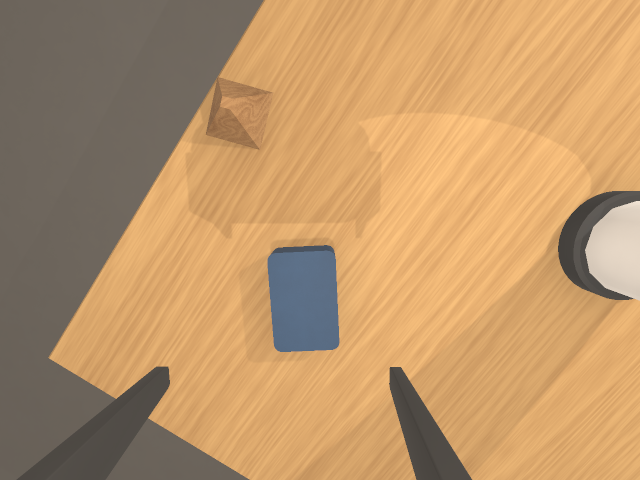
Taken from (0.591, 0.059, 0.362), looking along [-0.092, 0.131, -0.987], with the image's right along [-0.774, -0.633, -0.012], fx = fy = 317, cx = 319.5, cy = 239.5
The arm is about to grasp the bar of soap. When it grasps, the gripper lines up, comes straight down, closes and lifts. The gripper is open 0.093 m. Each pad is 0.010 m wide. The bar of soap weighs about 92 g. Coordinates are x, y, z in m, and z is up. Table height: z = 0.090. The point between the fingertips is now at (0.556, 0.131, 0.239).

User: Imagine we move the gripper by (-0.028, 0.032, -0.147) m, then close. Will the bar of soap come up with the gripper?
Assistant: Yes

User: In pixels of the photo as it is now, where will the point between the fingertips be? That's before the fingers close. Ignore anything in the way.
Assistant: (304, 323)

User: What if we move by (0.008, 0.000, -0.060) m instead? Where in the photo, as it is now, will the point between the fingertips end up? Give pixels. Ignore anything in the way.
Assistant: (282, 309)

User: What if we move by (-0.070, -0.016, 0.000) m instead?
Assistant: (427, 443)

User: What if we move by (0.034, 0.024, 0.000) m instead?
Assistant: (180, 367)

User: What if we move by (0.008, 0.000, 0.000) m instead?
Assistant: (264, 364)

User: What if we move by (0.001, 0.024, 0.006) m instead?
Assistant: (239, 422)

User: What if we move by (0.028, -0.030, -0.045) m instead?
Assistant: (283, 257)

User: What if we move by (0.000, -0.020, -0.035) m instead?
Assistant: (312, 309)

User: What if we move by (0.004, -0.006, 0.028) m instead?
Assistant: (268, 404)
